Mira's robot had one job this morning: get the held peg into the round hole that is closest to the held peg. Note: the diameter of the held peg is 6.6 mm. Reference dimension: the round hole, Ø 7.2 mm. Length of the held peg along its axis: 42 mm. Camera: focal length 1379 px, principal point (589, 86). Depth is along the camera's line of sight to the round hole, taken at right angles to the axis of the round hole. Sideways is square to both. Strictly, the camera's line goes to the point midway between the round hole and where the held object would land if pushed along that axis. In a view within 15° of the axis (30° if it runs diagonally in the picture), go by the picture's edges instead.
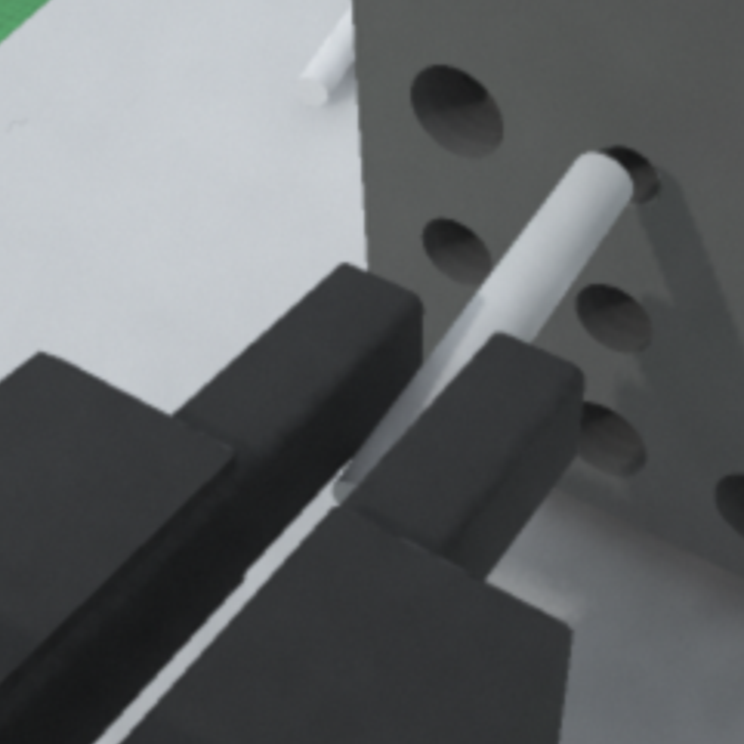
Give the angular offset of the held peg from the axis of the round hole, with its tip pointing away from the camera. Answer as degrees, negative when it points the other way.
-6

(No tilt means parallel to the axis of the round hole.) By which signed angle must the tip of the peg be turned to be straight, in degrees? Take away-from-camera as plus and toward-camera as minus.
+6°

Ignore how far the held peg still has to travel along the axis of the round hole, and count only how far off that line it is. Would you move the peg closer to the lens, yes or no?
No

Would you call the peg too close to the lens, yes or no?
Yes
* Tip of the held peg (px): (603, 178)
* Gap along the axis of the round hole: 6.6 mm
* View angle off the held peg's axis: 52 deg
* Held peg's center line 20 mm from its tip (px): (502, 319)
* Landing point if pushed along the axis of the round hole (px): (633, 143)
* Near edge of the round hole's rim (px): (642, 159)
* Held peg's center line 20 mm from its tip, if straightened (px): (500, 301)
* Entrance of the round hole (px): (626, 177)
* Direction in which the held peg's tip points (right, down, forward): [0.47, -0.60, 0.65]
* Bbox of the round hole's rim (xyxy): [596, 149, 657, 205]
